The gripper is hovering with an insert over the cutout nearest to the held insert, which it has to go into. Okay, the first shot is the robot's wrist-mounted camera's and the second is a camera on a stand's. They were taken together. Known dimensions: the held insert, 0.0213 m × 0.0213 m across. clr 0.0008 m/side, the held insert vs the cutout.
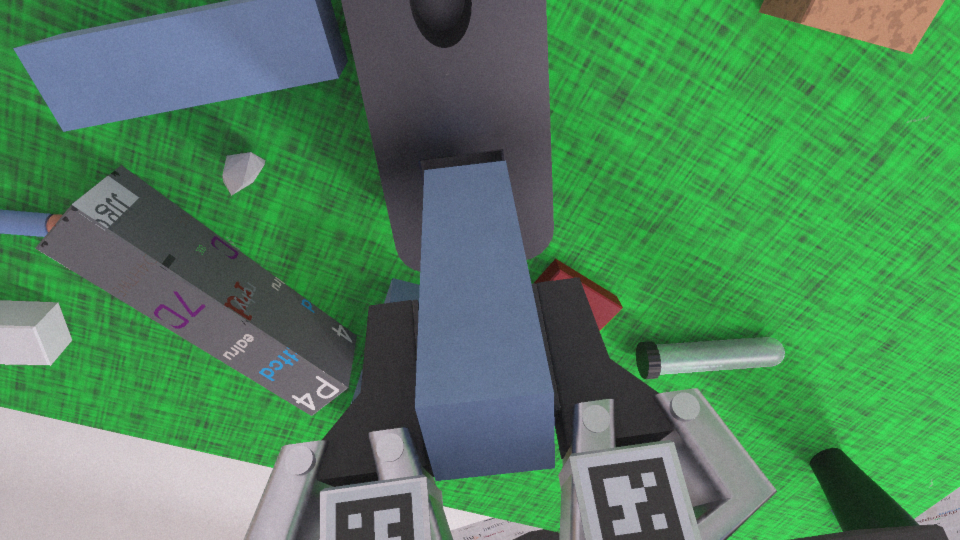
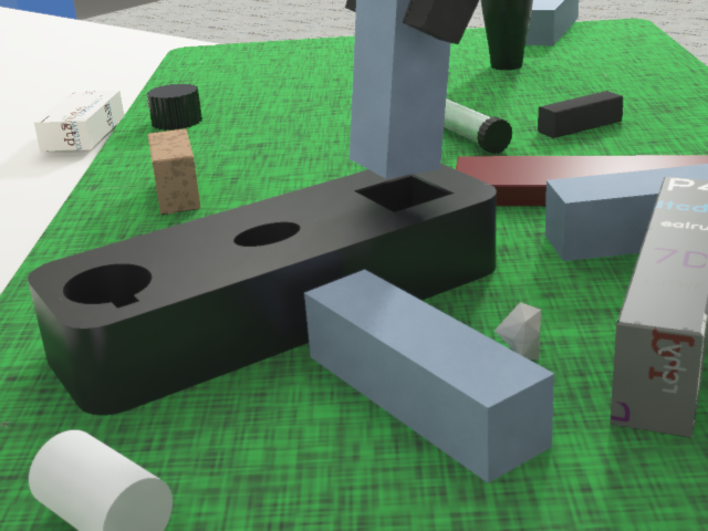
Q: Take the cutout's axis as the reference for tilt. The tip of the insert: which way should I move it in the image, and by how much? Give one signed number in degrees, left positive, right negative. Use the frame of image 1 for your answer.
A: 2°

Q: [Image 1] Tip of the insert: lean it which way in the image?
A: Left

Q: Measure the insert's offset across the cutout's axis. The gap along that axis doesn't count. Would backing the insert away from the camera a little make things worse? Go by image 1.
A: No

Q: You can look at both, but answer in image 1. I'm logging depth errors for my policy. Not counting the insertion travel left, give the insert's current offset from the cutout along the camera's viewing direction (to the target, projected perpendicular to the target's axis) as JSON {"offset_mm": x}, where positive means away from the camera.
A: {"offset_mm": -2.6}

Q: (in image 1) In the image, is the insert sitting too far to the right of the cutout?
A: Yes

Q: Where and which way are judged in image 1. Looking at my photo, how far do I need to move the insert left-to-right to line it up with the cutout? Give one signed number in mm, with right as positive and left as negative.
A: -0.8 mm

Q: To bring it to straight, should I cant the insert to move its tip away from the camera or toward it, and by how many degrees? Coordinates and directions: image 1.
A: Tip away from the camera, 6°

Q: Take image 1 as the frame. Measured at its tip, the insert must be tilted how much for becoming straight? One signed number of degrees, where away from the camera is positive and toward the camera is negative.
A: +6°
